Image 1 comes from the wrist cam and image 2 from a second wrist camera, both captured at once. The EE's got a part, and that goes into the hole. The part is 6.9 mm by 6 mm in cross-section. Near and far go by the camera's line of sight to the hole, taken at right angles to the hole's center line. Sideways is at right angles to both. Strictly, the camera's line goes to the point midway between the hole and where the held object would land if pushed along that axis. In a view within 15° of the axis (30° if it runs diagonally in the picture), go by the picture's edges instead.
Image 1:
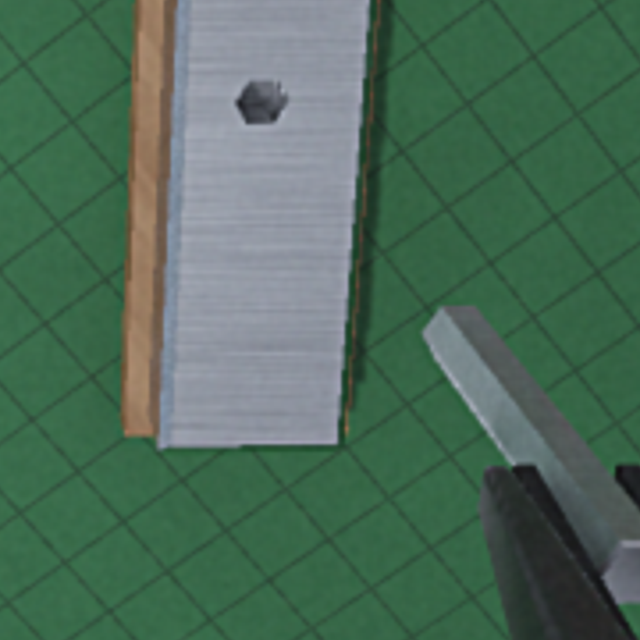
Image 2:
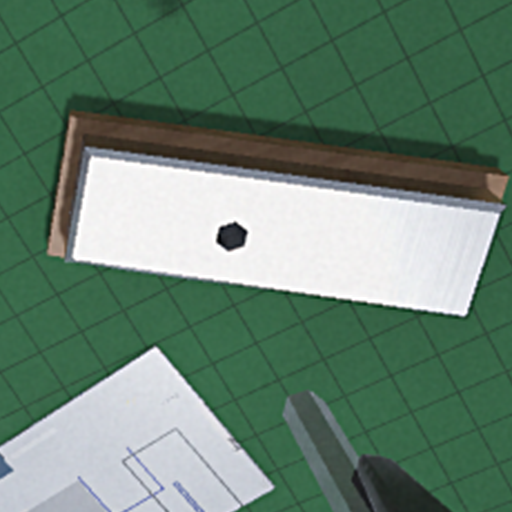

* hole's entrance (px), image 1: (262, 103)
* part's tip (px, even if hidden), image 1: (453, 330)
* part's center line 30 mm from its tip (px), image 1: (586, 505)
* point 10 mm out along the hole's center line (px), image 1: (278, 125)
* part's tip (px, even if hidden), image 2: (302, 406)
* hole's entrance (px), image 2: (231, 236)
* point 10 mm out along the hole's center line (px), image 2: (239, 254)
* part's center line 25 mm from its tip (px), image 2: (353, 496)
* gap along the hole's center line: 77 mm
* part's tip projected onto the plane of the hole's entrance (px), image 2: (226, 227)
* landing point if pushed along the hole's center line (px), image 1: (277, 92)
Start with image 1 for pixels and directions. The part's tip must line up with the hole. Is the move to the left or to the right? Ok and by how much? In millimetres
left, 2 mm
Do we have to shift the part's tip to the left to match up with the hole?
yes
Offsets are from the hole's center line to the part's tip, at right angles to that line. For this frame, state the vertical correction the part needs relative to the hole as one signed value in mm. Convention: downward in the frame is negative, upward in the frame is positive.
-2 mm
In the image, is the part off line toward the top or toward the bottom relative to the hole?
Toward the top
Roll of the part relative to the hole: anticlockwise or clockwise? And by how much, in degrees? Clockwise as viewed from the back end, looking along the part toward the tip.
0 degrees
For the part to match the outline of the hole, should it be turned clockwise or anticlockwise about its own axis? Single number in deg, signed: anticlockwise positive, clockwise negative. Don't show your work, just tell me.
0
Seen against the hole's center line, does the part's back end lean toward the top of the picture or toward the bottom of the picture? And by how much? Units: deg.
down, 3 degrees
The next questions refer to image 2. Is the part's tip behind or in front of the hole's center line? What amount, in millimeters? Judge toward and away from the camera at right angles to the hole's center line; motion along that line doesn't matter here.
in front, 3 mm
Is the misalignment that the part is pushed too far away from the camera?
No
